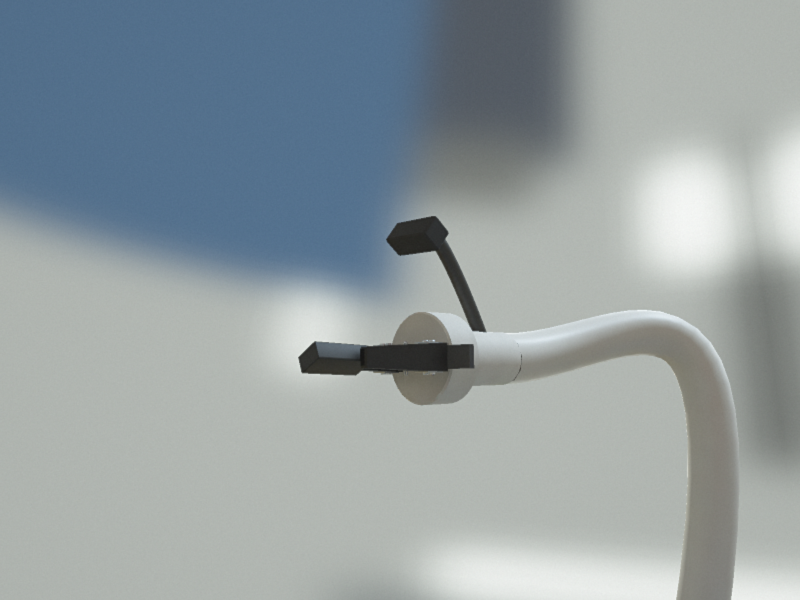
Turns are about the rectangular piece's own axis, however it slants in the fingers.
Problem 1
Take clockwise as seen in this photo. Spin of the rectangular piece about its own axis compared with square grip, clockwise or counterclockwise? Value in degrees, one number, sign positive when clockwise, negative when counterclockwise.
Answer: -27
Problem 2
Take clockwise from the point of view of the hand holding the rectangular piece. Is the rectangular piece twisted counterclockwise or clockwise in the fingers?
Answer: clockwise
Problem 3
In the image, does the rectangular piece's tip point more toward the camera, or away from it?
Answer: toward
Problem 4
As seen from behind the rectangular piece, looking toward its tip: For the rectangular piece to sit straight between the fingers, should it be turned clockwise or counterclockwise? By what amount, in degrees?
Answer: 27° counterclockwise
